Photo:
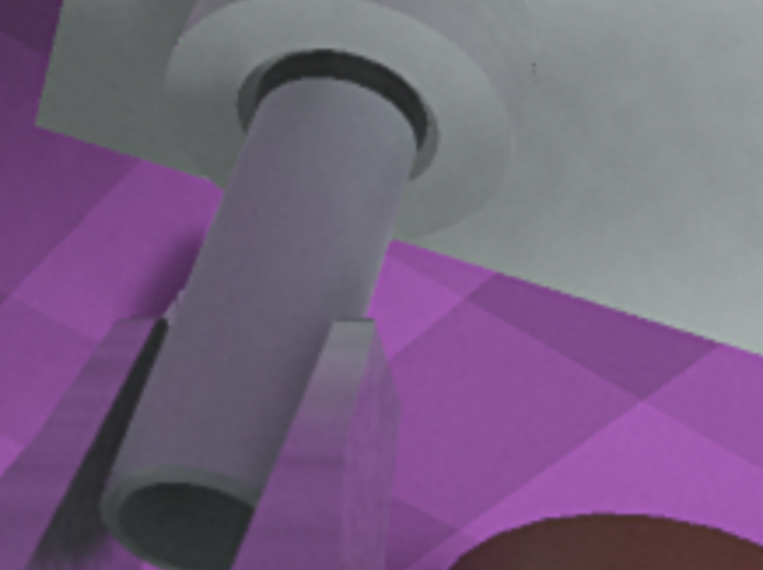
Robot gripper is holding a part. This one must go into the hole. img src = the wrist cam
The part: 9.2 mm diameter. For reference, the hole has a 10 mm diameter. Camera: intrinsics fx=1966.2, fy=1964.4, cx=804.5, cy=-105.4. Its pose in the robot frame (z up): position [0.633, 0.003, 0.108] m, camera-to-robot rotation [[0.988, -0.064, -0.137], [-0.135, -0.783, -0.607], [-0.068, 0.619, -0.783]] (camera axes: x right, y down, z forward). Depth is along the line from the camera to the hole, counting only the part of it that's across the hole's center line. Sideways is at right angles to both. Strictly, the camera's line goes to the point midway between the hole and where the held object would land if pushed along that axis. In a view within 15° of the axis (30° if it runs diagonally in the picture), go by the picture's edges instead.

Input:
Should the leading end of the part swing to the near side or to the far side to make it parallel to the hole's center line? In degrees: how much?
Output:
0°

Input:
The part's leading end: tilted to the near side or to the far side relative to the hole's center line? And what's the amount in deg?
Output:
0°

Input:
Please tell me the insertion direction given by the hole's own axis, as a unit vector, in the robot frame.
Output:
[0.00, 0.00, -1.00]

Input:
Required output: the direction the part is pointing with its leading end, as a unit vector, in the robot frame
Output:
[0.00, 0.00, -1.00]

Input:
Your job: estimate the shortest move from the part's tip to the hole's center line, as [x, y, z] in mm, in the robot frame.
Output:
[-0.2, 0.0, 0.0]

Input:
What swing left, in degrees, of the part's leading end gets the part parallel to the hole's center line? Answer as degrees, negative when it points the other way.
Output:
0
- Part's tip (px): (335, 136)
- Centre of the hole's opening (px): (338, 123)
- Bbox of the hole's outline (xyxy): [251, 59, 424, 183]
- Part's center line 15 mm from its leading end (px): (260, 348)
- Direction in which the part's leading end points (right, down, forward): [0.07, -0.62, 0.78]
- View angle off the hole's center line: 48°
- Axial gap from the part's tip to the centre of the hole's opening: 1.1 mm
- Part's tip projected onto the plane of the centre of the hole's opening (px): (340, 122)
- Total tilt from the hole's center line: 0°
